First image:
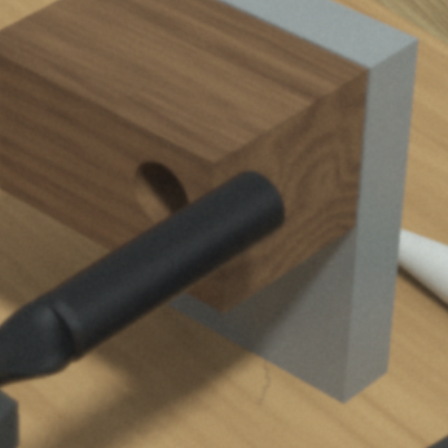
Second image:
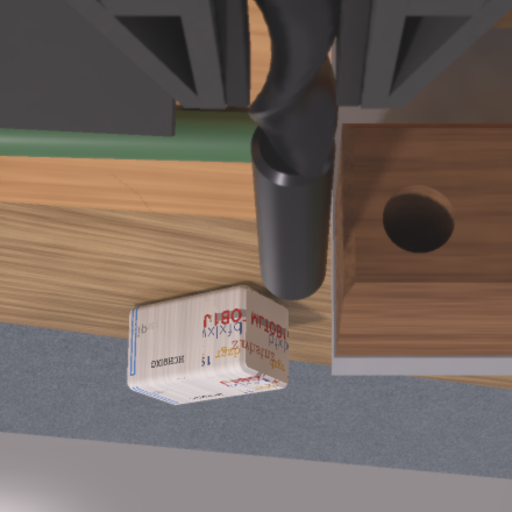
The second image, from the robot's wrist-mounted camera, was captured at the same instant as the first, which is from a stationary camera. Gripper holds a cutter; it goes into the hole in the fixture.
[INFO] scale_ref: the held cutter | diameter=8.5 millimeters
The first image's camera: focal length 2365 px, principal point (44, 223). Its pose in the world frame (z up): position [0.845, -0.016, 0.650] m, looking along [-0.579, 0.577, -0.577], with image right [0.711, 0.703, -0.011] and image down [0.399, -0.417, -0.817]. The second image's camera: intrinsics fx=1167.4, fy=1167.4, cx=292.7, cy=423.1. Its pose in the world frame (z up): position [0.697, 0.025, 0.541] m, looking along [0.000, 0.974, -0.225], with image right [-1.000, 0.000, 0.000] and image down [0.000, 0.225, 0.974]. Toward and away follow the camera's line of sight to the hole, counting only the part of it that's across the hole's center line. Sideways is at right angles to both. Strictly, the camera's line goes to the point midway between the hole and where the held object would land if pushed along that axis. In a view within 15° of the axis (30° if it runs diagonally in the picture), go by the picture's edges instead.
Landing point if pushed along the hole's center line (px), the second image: (293, 271)
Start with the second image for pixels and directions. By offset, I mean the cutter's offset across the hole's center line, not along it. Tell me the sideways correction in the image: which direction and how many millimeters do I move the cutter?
Right, 15.3 mm
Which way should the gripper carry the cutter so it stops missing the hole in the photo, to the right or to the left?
It should carry it to the right.
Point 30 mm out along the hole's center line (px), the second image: (448, 107)
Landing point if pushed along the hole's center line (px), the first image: (263, 199)
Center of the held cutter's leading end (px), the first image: (262, 199)
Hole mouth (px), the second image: (418, 219)
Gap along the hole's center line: 0.1 mm
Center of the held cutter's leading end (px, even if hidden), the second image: (293, 271)
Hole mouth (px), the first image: (161, 195)
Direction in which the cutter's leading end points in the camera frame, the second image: [0.00, 0.22, 0.97]
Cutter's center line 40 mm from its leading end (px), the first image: (28, 347)
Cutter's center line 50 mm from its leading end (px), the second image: (293, 70)
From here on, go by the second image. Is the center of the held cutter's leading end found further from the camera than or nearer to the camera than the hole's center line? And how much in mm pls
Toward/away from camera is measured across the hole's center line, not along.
Nearer, 9.6 mm
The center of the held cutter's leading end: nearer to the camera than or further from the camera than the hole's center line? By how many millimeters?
Nearer, 9.6 mm
